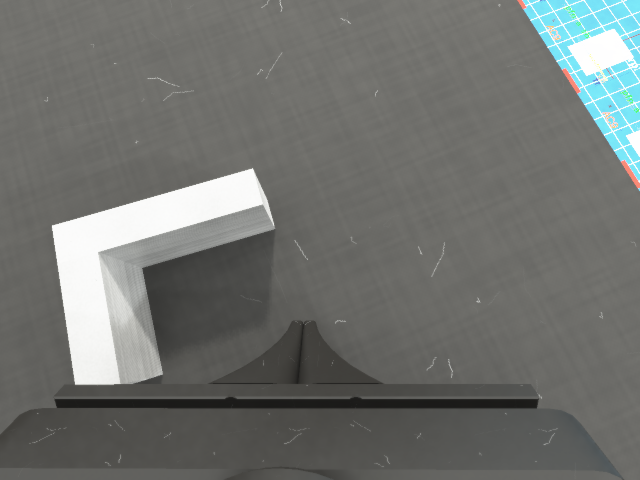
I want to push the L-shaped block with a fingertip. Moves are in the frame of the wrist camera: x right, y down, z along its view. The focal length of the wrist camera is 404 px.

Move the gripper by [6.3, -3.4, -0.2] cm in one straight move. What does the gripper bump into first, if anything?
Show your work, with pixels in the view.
Path of the gripper's tip: [304, 335] to [465, 249]
Height above the table: 0.9 cm to 1.7 cm
Nothing is in the way.
Answer: Nothing
